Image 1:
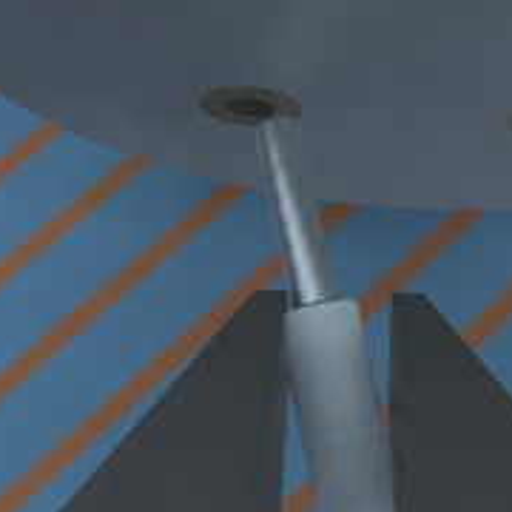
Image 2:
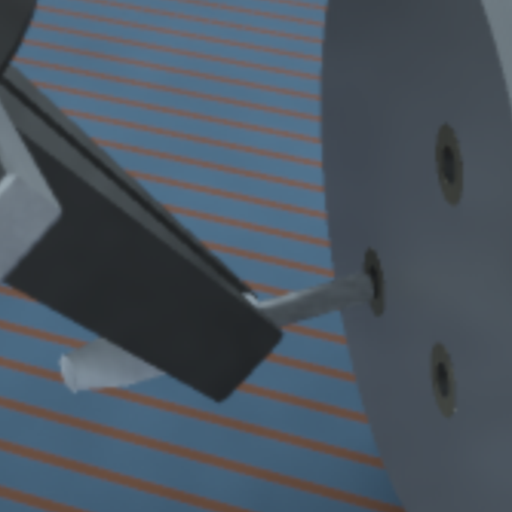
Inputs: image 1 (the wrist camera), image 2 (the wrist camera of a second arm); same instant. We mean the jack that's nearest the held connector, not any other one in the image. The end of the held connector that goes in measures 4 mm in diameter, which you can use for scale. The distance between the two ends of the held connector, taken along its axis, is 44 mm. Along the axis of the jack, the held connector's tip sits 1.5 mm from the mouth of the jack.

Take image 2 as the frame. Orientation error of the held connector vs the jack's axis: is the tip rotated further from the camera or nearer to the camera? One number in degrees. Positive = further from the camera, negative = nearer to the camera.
14
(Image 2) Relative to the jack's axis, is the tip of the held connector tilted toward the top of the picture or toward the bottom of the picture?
Up
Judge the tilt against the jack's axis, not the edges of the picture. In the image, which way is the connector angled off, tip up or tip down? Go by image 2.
Tip up
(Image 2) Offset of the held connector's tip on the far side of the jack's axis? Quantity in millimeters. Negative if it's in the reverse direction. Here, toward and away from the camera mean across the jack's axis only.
-2.5
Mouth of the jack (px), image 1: (250,106)
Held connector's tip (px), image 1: (274,120)
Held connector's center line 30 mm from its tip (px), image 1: (349,457)
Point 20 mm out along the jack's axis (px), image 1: (231,321)
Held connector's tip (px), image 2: (369,285)
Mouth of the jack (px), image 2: (374,282)
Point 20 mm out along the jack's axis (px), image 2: (231,300)
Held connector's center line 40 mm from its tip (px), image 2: (100,364)
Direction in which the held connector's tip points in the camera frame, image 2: [0.83, -0.29, 0.48]
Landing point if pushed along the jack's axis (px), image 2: (379,284)
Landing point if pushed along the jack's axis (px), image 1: (275,105)
